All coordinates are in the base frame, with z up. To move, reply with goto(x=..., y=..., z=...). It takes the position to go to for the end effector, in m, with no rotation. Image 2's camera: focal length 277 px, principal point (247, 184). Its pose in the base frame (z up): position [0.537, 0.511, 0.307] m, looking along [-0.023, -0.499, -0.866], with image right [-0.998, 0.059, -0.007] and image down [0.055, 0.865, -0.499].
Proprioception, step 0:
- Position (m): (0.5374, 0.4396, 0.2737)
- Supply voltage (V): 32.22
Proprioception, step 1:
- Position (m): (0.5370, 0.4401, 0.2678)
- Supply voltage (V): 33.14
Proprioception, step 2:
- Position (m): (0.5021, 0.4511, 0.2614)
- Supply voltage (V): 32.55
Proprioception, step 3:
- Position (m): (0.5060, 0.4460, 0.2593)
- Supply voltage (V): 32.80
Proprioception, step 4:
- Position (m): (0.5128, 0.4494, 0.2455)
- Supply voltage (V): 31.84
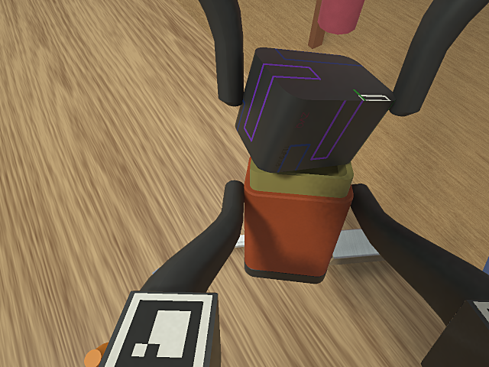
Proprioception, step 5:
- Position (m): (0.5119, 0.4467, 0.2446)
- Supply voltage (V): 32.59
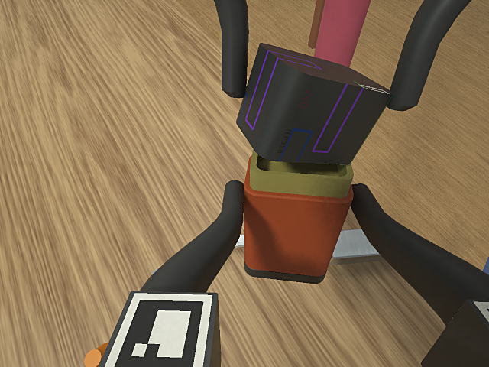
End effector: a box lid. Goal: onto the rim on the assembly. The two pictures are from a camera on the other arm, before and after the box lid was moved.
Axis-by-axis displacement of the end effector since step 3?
(0.0059, 0.0007, -0.0147)
